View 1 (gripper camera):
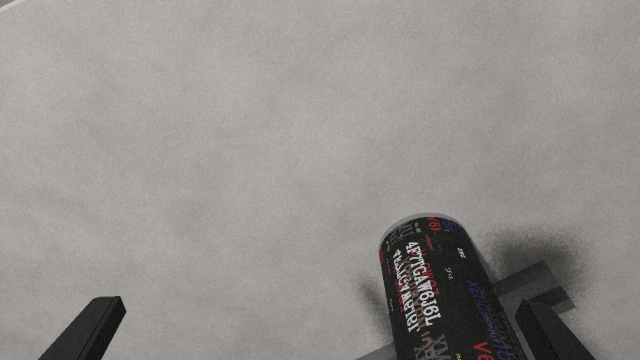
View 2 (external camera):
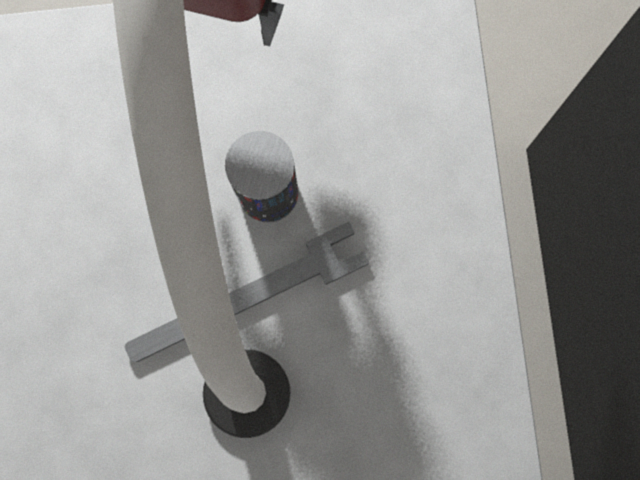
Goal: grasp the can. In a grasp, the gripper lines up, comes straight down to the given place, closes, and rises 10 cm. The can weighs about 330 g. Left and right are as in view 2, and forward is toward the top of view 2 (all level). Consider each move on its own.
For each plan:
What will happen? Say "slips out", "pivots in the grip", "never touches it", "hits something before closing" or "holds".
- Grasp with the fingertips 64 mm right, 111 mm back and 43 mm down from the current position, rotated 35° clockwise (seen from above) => slips out
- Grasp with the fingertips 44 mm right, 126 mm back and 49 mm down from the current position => holds
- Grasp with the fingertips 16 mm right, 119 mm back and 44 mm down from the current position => hits something before closing
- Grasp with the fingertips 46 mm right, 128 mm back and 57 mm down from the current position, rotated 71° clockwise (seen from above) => holds
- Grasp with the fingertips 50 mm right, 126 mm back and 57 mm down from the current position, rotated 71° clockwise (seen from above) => holds
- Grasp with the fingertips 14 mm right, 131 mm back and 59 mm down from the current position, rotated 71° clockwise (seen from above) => slips out
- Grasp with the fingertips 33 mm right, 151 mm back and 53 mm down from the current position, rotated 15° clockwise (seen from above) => slips out
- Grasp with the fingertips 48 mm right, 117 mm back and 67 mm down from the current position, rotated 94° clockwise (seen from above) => holds
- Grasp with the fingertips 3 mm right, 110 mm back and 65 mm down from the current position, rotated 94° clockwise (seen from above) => never touches it
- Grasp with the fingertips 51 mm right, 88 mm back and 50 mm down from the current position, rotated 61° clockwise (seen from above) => hits something before closing
